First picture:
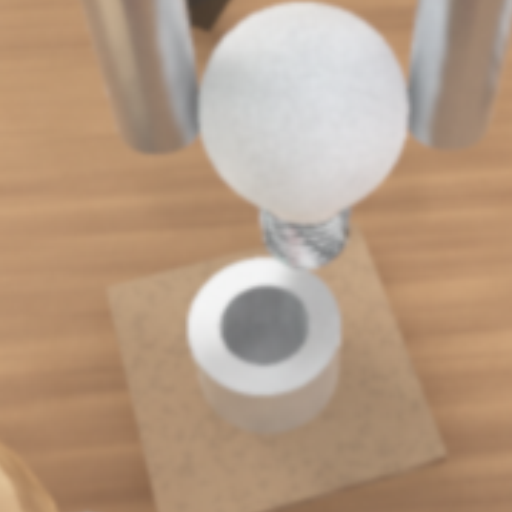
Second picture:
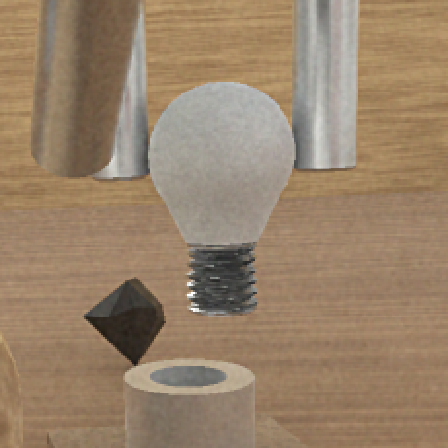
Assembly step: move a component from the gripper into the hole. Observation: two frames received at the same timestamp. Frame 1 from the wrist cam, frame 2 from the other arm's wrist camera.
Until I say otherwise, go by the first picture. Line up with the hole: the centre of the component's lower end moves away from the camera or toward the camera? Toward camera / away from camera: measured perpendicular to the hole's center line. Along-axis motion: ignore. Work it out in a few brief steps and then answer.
The first picture: bottom at (305, 233), hole at (264, 324)
The second picture: bottom at (222, 309), hole at (188, 375)
Let g be the gap along the axis, d the offset away from the first picture's camera, and s the offset to the right in the first picture
s ≈ 7.4 mm
In the first picture it looks 13.6 mm out along the axis: 0.45 g + 0.89 d - 0.05 s = 13.6
In the second picture it looks 13.1 mm out along the axis: 0.96 g + 0.27 d + 0.02 s = 13.1
Solving: g = 10.6 mm, d = 10.3 mm
Answer: Toward
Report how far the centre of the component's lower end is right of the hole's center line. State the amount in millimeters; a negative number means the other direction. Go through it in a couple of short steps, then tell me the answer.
Bottom at (305, 233), hole at (264, 324)
Gap along the axis ≈ 10.6 mm
Pushed straight in, it lands at (306, 267)
Its miss has a component of 45.1 px right
Scale that way ≈ 6.06 px/mm
Offset = 45.1 / 6.06 = 7.4 mm
Answer: 7.4
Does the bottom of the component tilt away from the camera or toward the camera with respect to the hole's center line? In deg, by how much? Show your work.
If it were straight, the component would be seen about 32° from end-on
It's seen about 32° from end-on
Its top leans 32 - 32 = 0°
Answer: 0 deg
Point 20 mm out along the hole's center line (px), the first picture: (258, 262)
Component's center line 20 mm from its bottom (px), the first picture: (304, 159)
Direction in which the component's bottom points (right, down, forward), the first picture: [0.00, 0.49, 0.87]
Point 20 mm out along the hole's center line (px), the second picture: (186, 273)
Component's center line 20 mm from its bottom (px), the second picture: (220, 209)
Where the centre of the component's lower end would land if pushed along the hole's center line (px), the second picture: (222, 361)
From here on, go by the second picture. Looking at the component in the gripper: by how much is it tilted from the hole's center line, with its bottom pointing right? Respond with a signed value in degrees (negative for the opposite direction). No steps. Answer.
0
